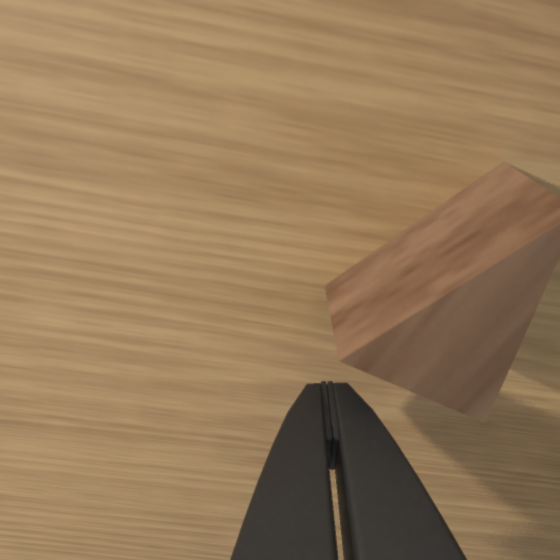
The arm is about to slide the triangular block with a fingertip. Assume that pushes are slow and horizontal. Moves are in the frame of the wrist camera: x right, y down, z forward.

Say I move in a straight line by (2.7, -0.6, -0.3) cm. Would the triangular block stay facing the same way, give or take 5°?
No.

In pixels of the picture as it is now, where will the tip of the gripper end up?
(446, 375)

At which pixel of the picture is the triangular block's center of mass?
(438, 300)

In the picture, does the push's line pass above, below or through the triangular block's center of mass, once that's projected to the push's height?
Below it
